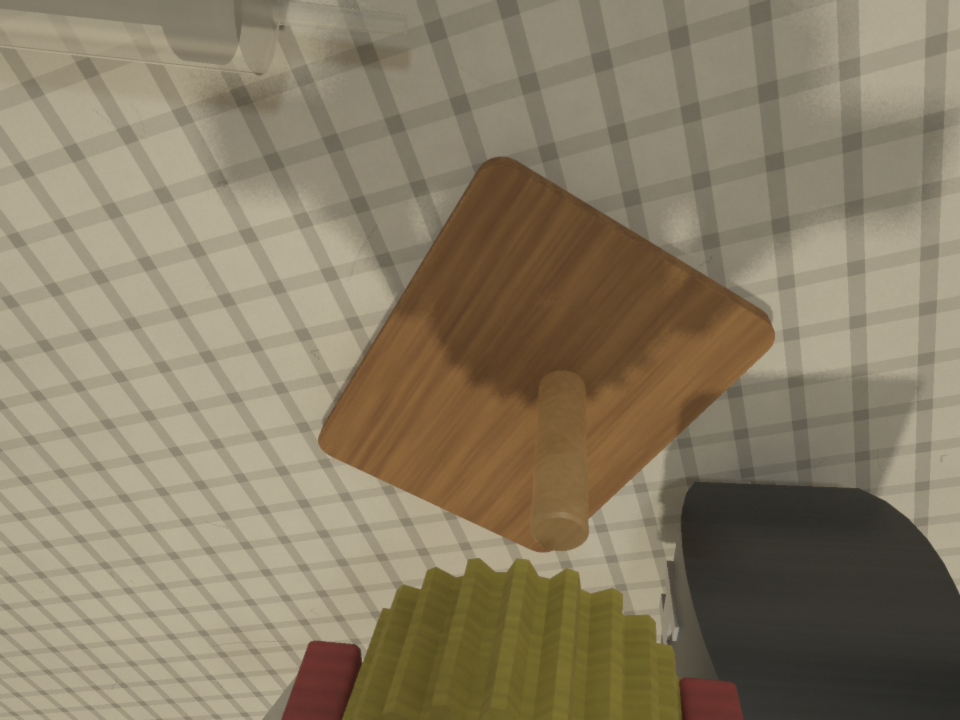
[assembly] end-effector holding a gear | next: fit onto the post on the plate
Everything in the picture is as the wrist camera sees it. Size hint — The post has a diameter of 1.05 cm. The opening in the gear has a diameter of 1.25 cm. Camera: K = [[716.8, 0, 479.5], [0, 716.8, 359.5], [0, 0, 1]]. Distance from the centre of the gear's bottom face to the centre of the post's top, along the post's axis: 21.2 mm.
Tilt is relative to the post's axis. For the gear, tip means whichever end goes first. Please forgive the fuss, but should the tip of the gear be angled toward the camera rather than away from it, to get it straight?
Yes
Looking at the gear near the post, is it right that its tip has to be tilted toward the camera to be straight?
Yes
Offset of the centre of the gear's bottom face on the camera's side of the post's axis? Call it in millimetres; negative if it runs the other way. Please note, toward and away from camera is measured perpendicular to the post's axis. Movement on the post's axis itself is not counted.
-7.6
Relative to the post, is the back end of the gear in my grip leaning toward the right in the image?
No
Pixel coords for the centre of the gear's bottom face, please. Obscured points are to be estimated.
(522, 666)
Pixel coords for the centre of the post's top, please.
(559, 534)
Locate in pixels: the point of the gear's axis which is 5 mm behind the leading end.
(518, 693)
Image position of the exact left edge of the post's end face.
(534, 533)
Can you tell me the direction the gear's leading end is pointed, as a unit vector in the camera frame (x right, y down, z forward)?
[0.18, -0.52, 0.84]
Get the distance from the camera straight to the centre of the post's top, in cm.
13.3 cm
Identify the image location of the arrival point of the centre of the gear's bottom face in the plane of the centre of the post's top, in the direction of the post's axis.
(528, 560)
